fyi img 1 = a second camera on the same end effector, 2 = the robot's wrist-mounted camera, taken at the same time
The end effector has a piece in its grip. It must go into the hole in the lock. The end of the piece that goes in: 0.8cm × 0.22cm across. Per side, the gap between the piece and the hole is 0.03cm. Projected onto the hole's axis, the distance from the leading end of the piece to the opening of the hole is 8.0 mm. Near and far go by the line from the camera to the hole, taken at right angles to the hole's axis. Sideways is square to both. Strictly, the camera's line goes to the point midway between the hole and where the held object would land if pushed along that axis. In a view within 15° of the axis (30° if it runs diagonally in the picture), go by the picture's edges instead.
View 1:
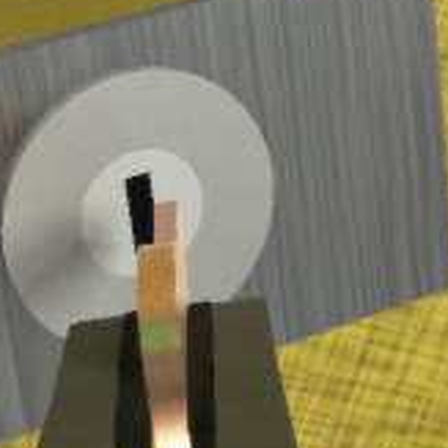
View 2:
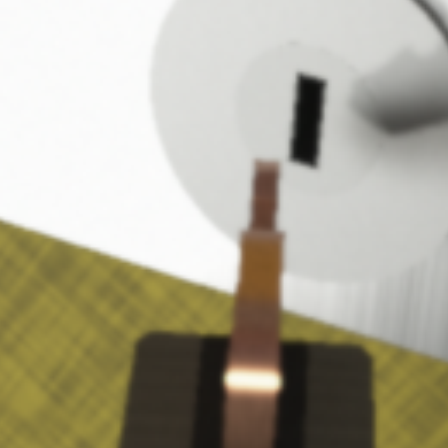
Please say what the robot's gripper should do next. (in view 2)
Swing the piece's back end 20° up in the image and 14° away from the camera, pivoting on its tip. Shift the piece 1 mm up in the image and 1 mm toward the camera. Then slide it straight in.
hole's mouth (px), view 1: [142, 212]
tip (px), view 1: [171, 226]
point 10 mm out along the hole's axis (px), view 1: [181, 245]
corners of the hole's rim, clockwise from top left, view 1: [124, 178], [149, 171], [160, 246], [135, 254]
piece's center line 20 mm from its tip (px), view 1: [172, 314]
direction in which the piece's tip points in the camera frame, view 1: [0.00, -0.30, 0.95]
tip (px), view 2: [266, 172]
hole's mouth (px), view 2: [307, 121]
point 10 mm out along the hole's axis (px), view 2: [256, 167]
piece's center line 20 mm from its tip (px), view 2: [257, 302]
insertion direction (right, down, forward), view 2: [0.43, -0.48, 0.77]
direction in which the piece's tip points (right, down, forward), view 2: [0.02, -0.57, 0.82]
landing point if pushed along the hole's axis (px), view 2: [307, 135]
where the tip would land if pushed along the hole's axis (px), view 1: [139, 201]
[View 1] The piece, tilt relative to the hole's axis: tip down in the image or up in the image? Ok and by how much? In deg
18° up
